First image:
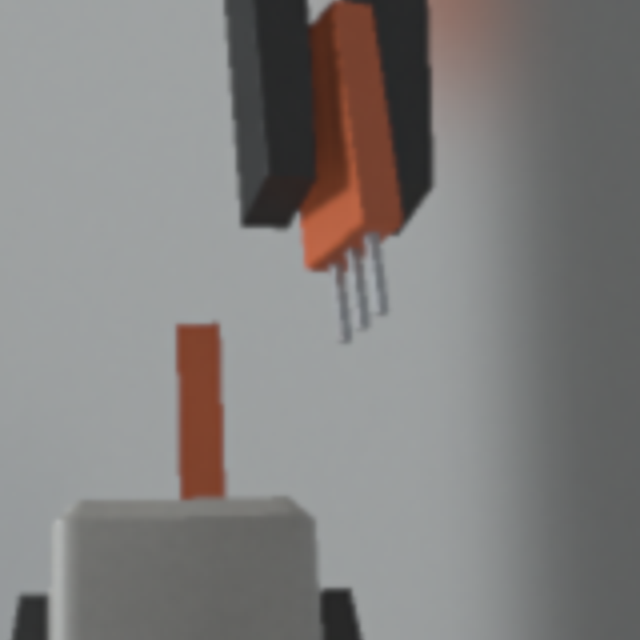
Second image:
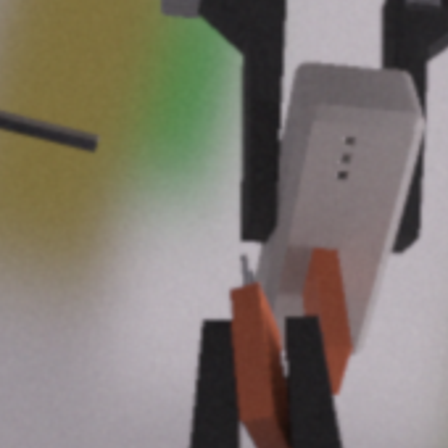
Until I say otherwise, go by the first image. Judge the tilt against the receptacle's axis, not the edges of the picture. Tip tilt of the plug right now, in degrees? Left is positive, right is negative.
-3°

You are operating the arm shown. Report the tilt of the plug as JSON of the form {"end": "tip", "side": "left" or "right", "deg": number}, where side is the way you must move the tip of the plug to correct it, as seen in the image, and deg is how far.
{"end": "tip", "side": "left", "deg": 3}

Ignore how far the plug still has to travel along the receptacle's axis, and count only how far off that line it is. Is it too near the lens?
No

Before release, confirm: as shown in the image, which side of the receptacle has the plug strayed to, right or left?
Right

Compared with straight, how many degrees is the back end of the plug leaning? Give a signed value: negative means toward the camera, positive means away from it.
+2°

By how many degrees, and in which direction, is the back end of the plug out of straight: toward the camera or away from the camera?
2°, away from the camera

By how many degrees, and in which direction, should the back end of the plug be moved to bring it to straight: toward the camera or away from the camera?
2°, toward the camera
